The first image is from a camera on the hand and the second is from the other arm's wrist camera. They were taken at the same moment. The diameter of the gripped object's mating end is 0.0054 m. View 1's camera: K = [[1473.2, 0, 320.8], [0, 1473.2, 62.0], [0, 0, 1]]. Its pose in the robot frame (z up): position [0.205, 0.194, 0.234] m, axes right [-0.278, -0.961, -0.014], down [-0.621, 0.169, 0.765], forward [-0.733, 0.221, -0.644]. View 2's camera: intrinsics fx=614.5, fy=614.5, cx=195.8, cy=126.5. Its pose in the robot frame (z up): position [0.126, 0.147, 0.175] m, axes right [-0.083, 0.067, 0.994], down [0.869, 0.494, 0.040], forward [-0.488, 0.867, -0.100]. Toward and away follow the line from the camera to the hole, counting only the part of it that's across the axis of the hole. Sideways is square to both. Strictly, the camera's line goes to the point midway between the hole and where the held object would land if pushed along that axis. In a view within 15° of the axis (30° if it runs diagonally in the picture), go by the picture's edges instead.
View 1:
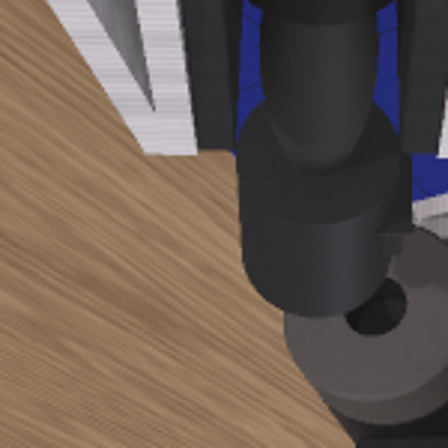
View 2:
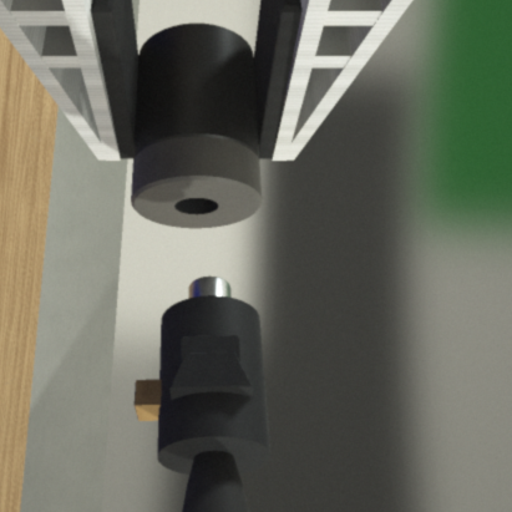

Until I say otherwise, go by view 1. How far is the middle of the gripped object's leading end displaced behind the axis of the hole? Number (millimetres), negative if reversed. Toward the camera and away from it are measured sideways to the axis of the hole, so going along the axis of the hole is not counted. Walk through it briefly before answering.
View 1: tip at (316, 274), hole at (375, 305)
View 2: tip at (209, 287), hole at (196, 206)
Let g be the gap along the axis, d the offset away from view 1's camera, and s the offset to the right in view 1
s ≈ -2.9 mm
In view 1 it looks 4.7 mm out along the axis: 0.48 g + 0.87 d + 0.02 s = 4.7
In view 2 it looks 10.2 mm out along the axis: 0.93 g + 0.19 d - 0.33 s = 10.2
Solving: g = 9.9 mm, d = 0.0 mm
Answer: 0.0
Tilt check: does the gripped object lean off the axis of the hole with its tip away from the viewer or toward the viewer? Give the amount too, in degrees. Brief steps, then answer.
Tip at (316, 274)
30 mm back along its center line: (318, 73)
If it were straight, that would be at (189, 76)
The difference has a component of 53.6 px toward the viewer
At about 11.78 px/mm, that's 53.6 / 11.78 = 4.6 mm
Its back end leans asin(4.6 / 30) = 9° that way, so its tip points away from the viewer
Answer: 9 degrees away
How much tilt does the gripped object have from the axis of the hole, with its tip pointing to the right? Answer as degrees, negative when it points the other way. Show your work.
Tip at (316, 274)
30 mm back along its center line: (318, 73)
If it were straight, that would be at (189, 76)
The difference has a component of 110.9 px to the right
At about 15.17 px/mm, that's 110.9 / 15.17 = 7.3 mm
Its back end leans asin(7.3 / 30) = 14° that way, so its tip points to the left
Answer: -14
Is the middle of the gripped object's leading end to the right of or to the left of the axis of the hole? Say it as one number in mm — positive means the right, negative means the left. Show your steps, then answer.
Tip at (316, 274), hole at (375, 305)
Gap along the axis ≈ 10.0 mm
Pushed straight in, it lands at (348, 324)
Its miss has a component of 32.9 px to the left
Scale that way ≈ 11.41 px/mm
Offset = 32.9 / 11.41 = 2.9 mm
Answer: -2.9
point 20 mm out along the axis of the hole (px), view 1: (310, 196)
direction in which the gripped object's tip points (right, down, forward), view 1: [-0.01, 0.56, 0.83]
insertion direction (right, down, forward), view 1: [0.28, 0.55, 0.79]
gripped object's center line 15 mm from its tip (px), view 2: (212, 408)
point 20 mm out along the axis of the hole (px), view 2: (197, 368)
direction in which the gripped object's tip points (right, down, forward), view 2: [-0.01, -0.69, 0.72]
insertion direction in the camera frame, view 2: [0.00, -0.87, 0.49]
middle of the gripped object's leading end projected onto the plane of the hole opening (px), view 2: (208, 213)
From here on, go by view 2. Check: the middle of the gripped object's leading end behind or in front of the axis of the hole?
behind
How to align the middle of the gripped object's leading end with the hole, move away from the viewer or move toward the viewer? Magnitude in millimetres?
2.4 mm toward
